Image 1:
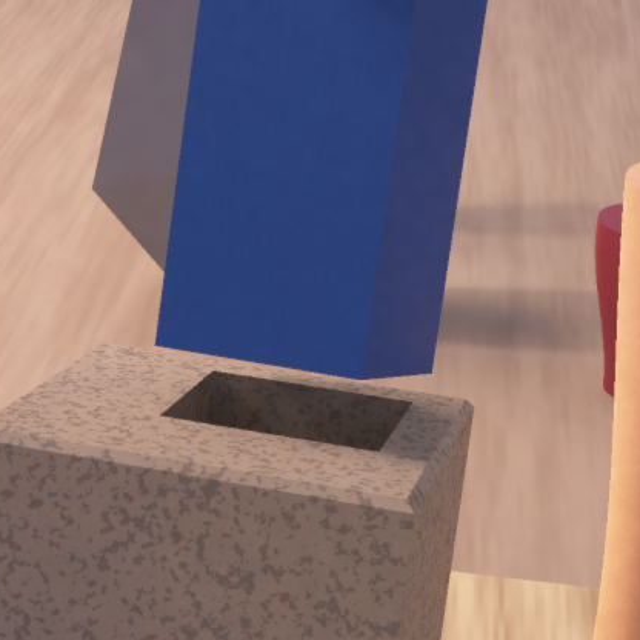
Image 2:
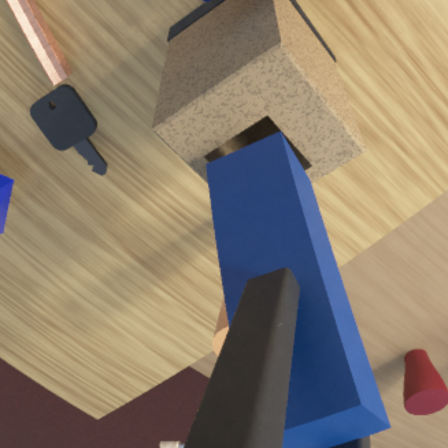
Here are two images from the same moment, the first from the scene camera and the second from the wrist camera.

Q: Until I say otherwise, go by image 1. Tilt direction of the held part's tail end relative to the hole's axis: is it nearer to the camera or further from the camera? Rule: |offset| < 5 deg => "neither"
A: further
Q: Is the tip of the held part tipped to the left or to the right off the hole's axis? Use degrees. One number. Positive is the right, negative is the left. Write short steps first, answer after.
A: Tip at (296, 360)
30 mm back along its center line: (334, 92)
If it were straight, that would be at (328, 92)
The difference has a component of 5.8 px to the right
At about 9.15 px/mm, that's 5.8 / 9.15 = 0.6 mm
Its tail end leans asin(0.6 / 30) = 1° that way, so its tip points to the left
=> -1
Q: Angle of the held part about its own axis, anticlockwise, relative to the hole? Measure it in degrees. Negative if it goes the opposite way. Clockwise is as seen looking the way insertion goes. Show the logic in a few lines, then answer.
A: Across its tip, its midline runs from (199, 344) to (397, 376)
Matched to the hole, that would run from (193, 344) to (402, 375)
So it's rolled about 11° clockwise
=> -11
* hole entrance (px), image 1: (290, 408)
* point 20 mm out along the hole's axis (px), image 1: (311, 235)
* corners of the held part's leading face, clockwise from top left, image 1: (154, 345), (240, 342), (431, 373), (360, 380)
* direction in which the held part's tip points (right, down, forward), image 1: [-0.12, 0.98, 0.13]
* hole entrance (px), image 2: (258, 161)
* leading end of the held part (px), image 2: (259, 173)
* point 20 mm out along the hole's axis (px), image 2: (263, 204)
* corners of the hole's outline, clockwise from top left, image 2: (203, 156), (267, 115), (312, 166), (251, 202)
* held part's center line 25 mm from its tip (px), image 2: (274, 237)
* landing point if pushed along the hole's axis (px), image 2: (258, 161)
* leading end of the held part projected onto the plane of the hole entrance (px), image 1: (290, 408)
